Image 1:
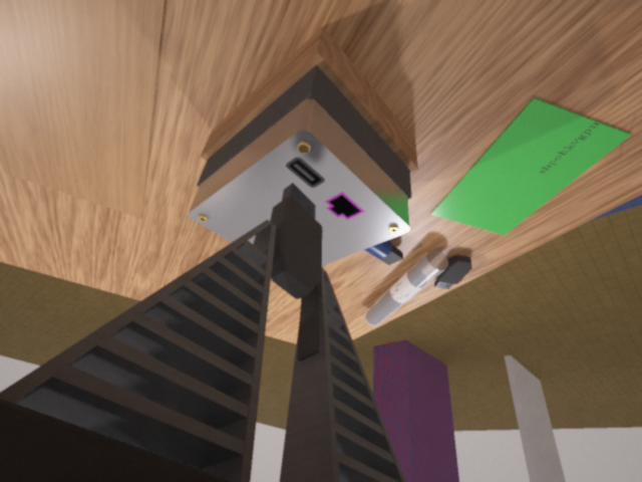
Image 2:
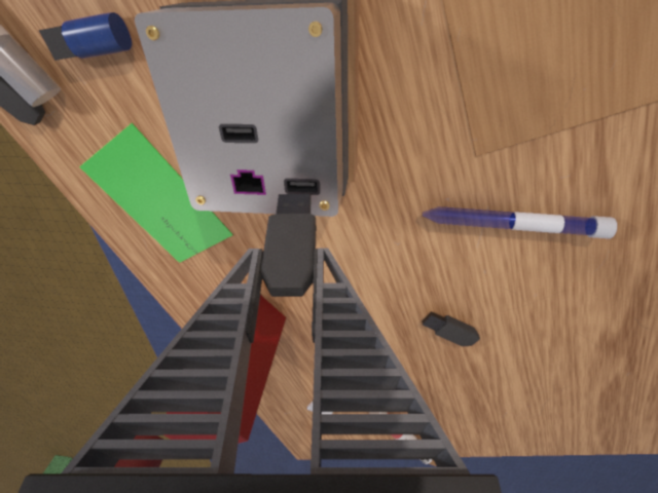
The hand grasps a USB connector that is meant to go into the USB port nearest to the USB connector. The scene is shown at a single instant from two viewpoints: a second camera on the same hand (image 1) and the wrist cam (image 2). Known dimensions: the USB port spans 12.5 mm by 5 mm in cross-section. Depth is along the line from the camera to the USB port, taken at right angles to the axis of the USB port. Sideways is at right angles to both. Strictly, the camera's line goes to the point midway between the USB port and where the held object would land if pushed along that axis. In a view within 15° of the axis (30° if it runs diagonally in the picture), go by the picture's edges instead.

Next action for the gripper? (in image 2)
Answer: Tilt the USB connector's tail end 12 degrees left and 9 degrees towards the camera, pivoting on its leading end. Twist it 2 degrees counterclockwise, as seen from its tail end. Move the USB connector 0.7 mm right and 0.9 mm away from the camera. Then slide it straight in.
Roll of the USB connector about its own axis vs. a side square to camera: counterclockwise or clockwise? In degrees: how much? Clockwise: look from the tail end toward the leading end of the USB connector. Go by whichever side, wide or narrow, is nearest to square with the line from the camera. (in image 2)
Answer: counterclockwise, 9 degrees
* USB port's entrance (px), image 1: (305, 172)
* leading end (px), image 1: (299, 197)
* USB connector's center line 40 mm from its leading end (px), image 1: (291, 282)
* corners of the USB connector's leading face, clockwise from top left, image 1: (283, 189), (293, 182), (316, 205), (306, 212)
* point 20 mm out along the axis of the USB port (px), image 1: (298, 215)
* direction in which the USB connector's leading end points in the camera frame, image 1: [0.01, -0.64, 0.77]
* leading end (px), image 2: (295, 198)
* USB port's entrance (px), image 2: (302, 186)
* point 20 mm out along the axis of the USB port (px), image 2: (290, 213)
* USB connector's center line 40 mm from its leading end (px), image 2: (286, 288)
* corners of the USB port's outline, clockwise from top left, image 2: (286, 180), (317, 181), (317, 192), (287, 191)
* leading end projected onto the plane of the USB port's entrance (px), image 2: (301, 184)
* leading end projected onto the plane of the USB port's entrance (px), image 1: (303, 174)
